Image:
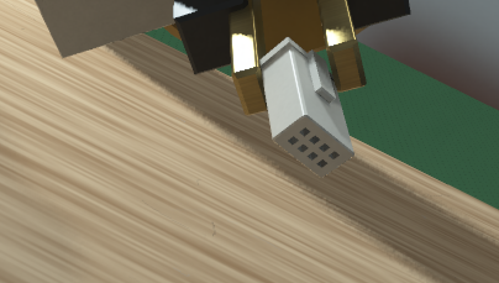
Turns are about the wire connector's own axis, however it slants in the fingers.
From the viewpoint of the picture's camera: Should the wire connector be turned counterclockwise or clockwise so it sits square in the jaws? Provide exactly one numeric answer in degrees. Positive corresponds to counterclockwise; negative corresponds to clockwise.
-28
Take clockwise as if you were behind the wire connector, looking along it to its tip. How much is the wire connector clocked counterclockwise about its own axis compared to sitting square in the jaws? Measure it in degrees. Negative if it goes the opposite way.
-28
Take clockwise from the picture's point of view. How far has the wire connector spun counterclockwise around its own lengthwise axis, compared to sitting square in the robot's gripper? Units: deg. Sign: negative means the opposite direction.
+28
